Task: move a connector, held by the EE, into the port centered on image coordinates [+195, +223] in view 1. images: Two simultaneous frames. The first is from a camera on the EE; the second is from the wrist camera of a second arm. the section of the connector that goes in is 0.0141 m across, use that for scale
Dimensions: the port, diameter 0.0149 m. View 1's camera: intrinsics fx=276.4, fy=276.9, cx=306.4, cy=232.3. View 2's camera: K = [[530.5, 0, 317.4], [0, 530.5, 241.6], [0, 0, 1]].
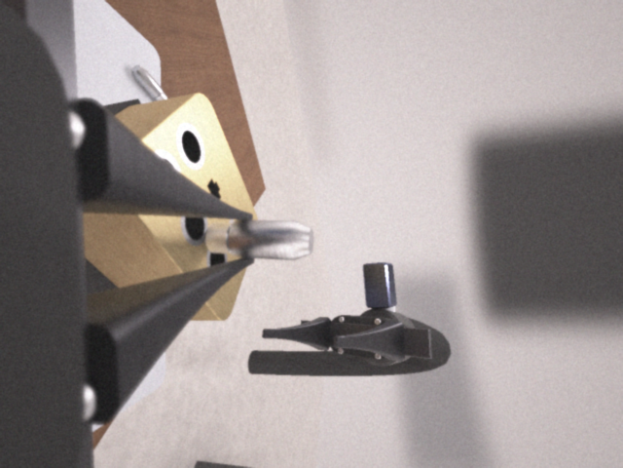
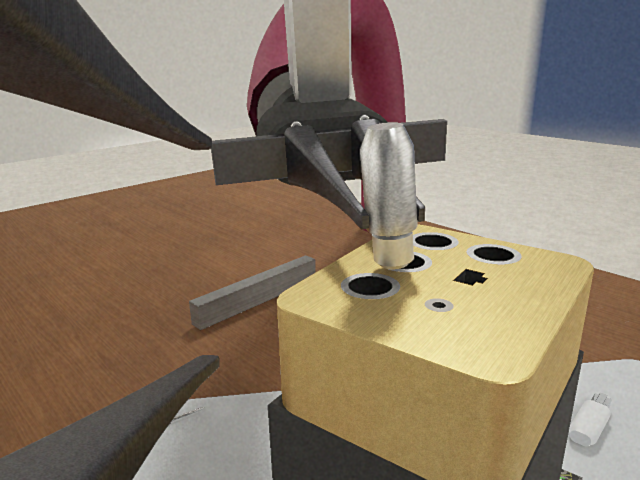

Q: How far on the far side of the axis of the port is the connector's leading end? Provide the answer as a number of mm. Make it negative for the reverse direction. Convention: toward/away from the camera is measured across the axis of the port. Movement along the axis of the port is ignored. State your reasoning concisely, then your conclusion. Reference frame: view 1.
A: View 1: tip at (210, 237), port at (195, 223)
View 2: tip at (394, 263), port at (404, 261)
Let g be the gap along the axis, d the offset away from view 1's camera, and s the offset downward in view 1
s ≈ 6.8 mm
In view 1 it looks 6.0 mm out along the axis: 0.83 g + 0.56 d - 0.02 s = 6.0
In view 2 it looks -0.9 mm out along the axis: 0.92 g - 0.37 d - 0.15 s = -0.9
Solving: g = 2.8 mm, d = 6.7 mm
Final answer: 6.7

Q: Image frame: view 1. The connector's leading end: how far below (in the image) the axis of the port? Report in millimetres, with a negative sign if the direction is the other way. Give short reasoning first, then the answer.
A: Tip at (210, 237), port at (195, 223)
Gap along the axis ≈ 2.8 mm
Pushed straight in, it lands at (205, 238)
Its miss has a component of 14.8 px toward the bottom of the picture
Scale that way ≈ 2.17 px/mm
Offset = 14.8 / 2.17 = 6.8 mm
Final answer: 6.8

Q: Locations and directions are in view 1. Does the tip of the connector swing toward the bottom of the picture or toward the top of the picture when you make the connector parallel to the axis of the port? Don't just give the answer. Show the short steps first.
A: Tip at (210, 237)
30 mm back along its center line: (270, 239)
If it were straight, that would be at (270, 233)
The difference has a component of 6.1 px toward the bottom of the picture
At about 2.23 px/mm, that's 6.1 / 2.23 = 2.7 mm
Its rear end leans asin(2.7 / 30) = 5° that way, so its tip points toward the top of the picture
Final answer: down
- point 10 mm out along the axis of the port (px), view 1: (215, 222)
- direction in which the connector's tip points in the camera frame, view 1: [-0.98, -0.03, 0.21]
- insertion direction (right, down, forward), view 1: [-0.98, 0.07, 0.21]
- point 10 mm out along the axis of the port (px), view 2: (405, 235)
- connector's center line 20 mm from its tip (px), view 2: (390, 210)
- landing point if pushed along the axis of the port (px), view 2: (393, 270)
